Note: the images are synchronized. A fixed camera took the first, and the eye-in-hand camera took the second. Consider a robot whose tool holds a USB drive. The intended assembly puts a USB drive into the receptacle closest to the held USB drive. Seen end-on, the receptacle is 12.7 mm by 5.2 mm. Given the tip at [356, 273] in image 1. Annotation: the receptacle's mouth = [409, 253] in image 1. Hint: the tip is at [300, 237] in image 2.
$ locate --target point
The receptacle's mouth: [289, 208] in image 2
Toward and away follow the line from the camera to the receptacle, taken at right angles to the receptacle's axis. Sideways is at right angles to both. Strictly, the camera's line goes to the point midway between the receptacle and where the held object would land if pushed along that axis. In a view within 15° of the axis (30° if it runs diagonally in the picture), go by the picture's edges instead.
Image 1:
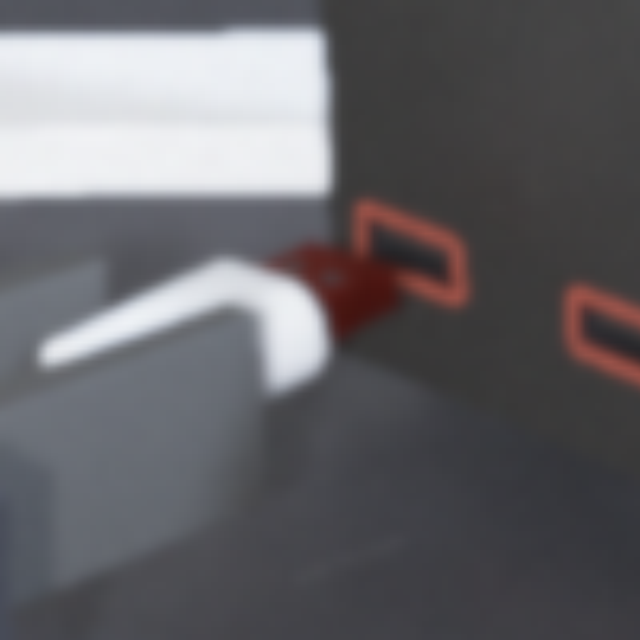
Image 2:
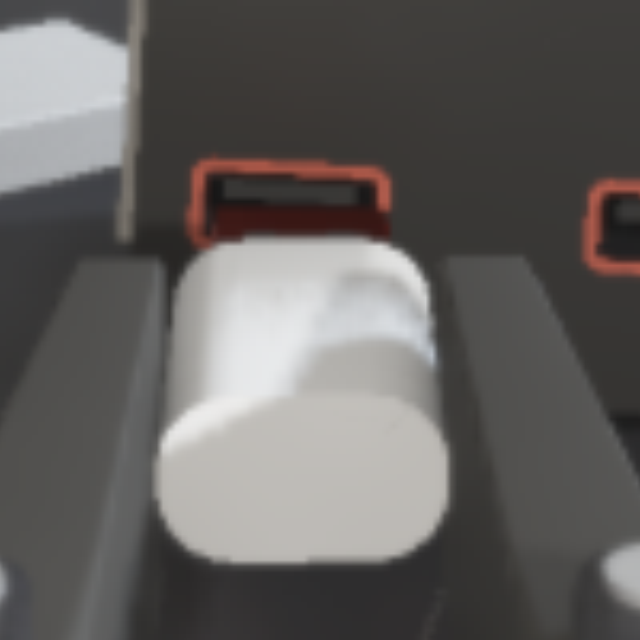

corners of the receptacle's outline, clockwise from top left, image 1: [362, 210], [455, 247], [457, 296], [365, 258]
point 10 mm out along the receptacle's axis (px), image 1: [337, 288]
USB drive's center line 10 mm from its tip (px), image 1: [282, 309]
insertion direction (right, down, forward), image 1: [0.68, -0.23, 0.70]
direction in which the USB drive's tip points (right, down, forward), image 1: [0.68, -0.23, 0.70]
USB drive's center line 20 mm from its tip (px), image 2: [301, 366]
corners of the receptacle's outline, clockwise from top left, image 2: [204, 169], [379, 178], [374, 247], [200, 237]
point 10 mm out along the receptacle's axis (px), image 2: [289, 263]
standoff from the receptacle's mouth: 8.0 mm
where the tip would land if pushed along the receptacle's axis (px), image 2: [300, 194]
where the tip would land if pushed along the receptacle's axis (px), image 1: [414, 244]
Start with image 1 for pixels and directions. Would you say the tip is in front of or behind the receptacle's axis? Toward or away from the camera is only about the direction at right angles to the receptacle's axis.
in front
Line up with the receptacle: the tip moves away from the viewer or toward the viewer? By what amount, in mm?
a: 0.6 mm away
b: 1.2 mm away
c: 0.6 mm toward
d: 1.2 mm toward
b
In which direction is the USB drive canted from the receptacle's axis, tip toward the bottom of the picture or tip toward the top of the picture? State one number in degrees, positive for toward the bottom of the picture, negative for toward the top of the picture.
0
